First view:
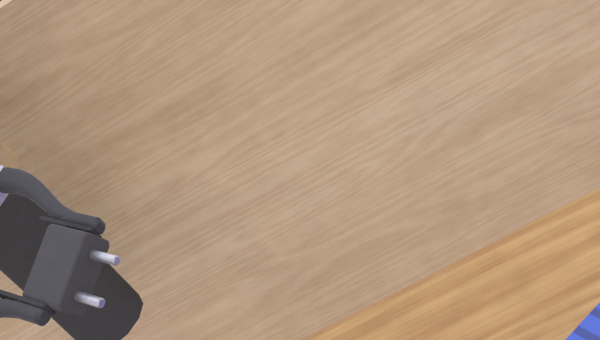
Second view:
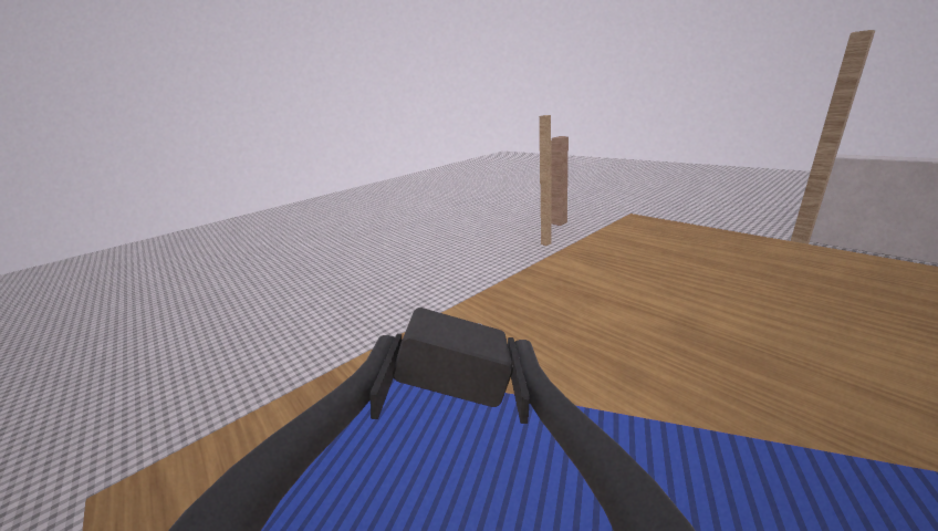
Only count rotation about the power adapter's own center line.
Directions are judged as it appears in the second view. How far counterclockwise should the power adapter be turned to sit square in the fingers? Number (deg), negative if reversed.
15
